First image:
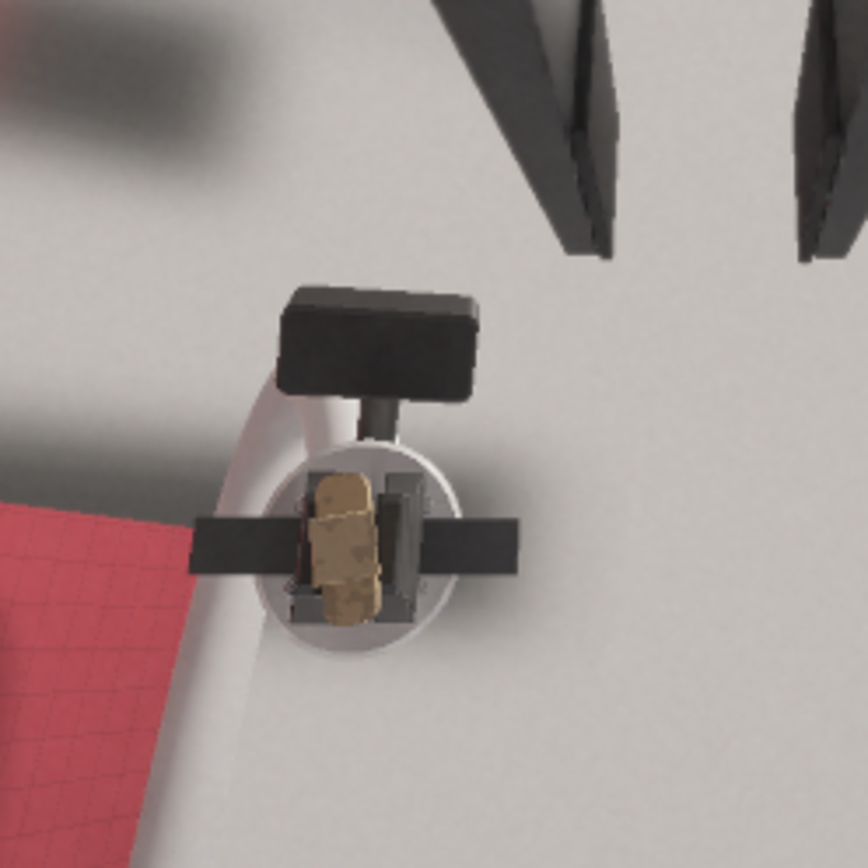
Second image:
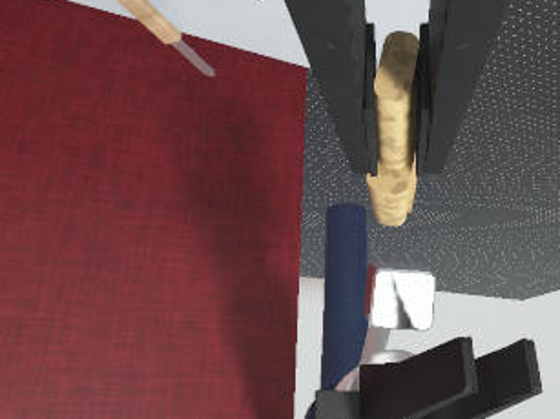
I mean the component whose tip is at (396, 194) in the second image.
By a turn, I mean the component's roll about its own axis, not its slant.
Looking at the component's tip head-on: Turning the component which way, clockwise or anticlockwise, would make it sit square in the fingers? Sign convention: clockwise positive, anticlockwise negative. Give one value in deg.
10.6

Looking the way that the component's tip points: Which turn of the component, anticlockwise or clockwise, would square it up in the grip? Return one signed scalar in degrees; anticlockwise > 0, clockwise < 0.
10.6

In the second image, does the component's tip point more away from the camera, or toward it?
Away
